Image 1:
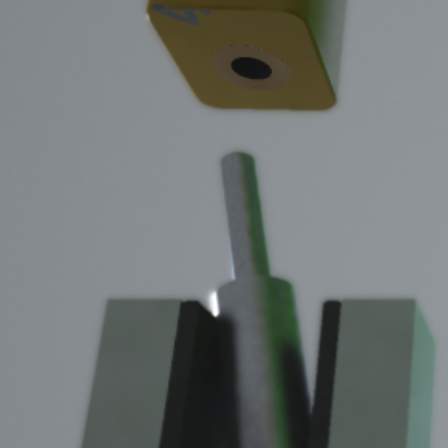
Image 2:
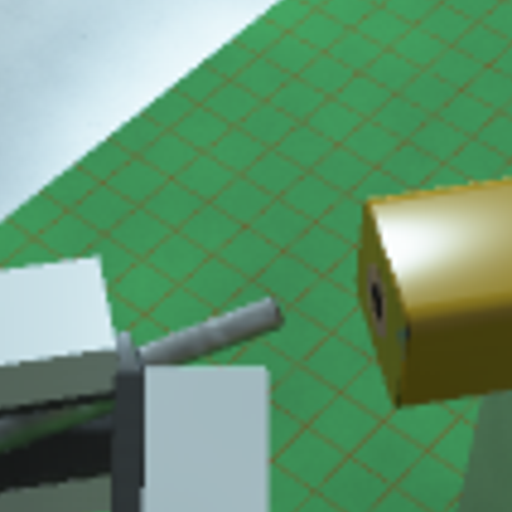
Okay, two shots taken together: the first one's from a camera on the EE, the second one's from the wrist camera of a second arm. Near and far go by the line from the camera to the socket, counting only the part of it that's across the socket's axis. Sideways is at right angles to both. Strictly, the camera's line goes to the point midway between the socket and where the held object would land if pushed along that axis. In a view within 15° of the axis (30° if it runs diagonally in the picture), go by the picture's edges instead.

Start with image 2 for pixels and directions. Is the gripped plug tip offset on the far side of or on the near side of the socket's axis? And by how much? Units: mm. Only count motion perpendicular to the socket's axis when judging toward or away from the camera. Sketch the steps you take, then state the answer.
Image 2: tip at [280, 311], socket at [377, 300]
Image 1: tip at [237, 158], socket at [251, 68]
Let g be the gap along the axis, d the offset away from image 2's camera, and s the offset downward in image 2
s ≈ -0.5 mm
In image 2 it looks 11.6 mm out along the axis: 0.98 g + 0.21 d = 11.6
In image 1 it looks -0.3 mm across the axis (right is positive): 0.95 d + 0.32 s = -0.3
Solving: g = 11.9 mm, d = -0.1 mm
=> Near side, 0.1 mm
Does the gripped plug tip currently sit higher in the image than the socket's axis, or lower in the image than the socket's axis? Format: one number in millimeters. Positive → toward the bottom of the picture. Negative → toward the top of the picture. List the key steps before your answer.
Tip at [280, 311], socket at [377, 300]
Gap along the axis ≈ 11.9 mm
Pushed straight in, it lands at [377, 296]
Its miss has a component of 4.5 px toward the top of the picture
Scale that way ≈ 8.38 px/mm
Offset = 4.5 / 8.38 = 0.5 mm
=> -0.5
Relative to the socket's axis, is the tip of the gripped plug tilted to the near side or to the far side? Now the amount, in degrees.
Near side, 8°
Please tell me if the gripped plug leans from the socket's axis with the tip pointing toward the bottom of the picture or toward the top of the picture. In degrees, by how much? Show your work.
Tip at [280, 311]
10 mm back along its center line: [202, 340]
If it were straight, that would be at [198, 323]
The difference has a component of 17.5 px toward the bottom of the picture
At about 8.45 px/mm, that's 17.5 / 8.45 = 2.1 mm
Its back end leans asin(2.1 / 10) = 12° that way, so its tip points toward the top of the picture
=> Up, 12°
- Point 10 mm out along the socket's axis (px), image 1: [241, 141]
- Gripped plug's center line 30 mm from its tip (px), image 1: [267, 396]
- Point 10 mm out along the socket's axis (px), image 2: [296, 313]
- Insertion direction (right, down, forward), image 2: [0.98, -0.16, 0.11]
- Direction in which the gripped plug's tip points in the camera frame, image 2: [0.94, -0.35, -0.05]
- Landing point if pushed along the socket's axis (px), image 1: [249, 70]
